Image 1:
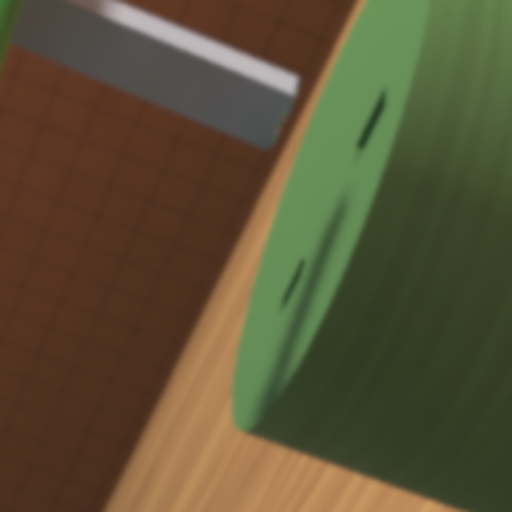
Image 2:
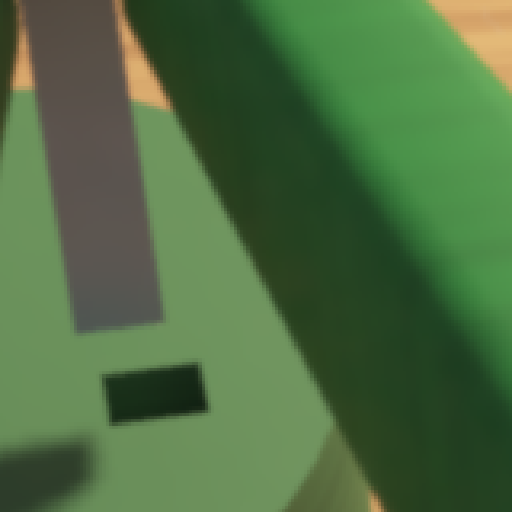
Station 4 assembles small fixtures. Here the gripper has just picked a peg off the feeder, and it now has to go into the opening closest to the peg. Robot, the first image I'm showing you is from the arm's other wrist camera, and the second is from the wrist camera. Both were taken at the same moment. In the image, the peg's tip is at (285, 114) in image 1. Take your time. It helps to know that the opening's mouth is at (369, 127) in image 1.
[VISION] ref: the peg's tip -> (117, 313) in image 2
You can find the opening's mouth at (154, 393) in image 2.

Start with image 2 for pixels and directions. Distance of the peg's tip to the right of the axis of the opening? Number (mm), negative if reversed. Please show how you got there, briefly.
Tip at (117, 313), opening at (154, 393)
Gap along the axis ≈ 9.1 mm
Pushed straight in, it lands at (133, 403)
Its miss has a component of 22.7 px left
Scale that way ≈ 12.01 px/mm
Offset = 22.7 / 12.01 = 1.9 mm
Answer: -1.9
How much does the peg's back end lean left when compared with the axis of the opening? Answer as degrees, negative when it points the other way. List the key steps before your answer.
Tip at (117, 313)
20 mm back along its center line: (83, 98)
If it were straight, that would be at (81, 104)
The difference has a component of 2.2 px right
At about 12.58 px/mm, that's 2.2 / 12.58 = 0.2 mm
Its back end leans asin(0.2 / 20) = 1° that way, so its tip points left
Answer: -1
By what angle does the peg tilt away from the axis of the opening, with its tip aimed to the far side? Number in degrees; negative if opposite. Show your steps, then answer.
If it were straight, the peg would be seen about 47° from end-on
It's seen about 49° from end-on
Its back end leans 49 - 47 = 2° to the far side, so its tip points to the near side
Answer: -2
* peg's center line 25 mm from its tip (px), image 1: (71, 25)
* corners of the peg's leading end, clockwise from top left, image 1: (300, 78), (296, 96), (270, 151), (274, 132)
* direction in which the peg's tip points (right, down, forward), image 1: [0.92, 0.39, 0.07]
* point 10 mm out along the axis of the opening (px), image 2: (138, 294)
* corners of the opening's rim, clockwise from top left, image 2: (101, 375), (199, 361), (210, 412), (108, 426)
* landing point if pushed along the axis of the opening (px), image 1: (362, 144)
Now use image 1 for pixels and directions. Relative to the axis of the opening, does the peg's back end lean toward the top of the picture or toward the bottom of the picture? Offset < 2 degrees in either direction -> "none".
none
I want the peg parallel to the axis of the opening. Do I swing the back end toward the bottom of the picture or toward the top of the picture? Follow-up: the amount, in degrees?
down, 1 degree
